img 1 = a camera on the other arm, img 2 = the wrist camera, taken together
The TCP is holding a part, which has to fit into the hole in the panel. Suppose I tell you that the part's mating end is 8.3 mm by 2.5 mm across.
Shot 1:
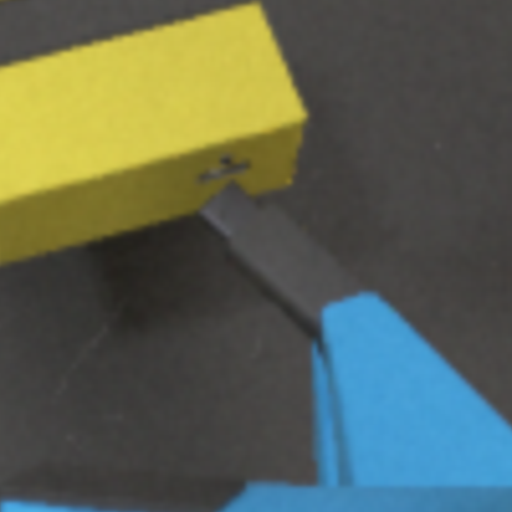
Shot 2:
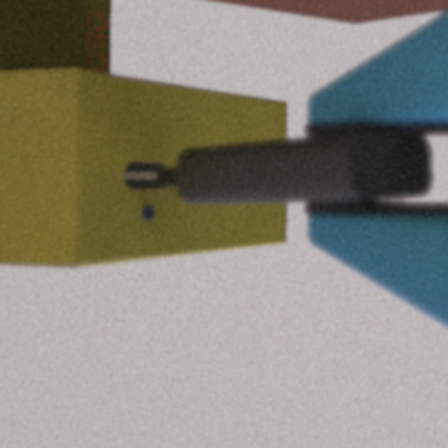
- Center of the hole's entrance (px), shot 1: (223, 172)
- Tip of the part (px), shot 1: (215, 197)
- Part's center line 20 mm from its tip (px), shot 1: (310, 285)
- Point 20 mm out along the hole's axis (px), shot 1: (266, 286)
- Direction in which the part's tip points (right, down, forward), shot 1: [-0.69, -0.64, 0.34]
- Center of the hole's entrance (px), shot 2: (147, 175)
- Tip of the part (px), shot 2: (185, 177)
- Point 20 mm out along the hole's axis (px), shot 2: (295, 175)
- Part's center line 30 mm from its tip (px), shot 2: (339, 168)
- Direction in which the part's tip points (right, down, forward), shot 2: [-0.66, 0.05, 0.75]
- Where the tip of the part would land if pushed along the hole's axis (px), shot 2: (159, 177)
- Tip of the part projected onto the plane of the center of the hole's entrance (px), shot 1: (207, 176)

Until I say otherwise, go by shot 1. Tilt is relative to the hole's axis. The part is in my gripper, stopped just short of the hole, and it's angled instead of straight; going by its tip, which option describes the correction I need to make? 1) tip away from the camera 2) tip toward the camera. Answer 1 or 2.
1

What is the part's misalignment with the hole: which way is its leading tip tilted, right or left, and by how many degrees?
Left, 26 degrees

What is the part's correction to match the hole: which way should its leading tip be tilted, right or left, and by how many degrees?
Right, 26 degrees

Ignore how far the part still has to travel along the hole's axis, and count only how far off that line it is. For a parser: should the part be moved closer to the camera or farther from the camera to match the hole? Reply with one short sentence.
It should be moved farther from the camera.

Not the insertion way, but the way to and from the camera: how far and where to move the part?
1 mm farther from the camera

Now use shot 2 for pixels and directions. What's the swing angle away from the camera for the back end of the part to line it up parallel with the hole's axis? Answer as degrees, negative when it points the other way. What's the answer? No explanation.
27

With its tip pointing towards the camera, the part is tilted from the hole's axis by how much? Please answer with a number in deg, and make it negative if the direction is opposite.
-27
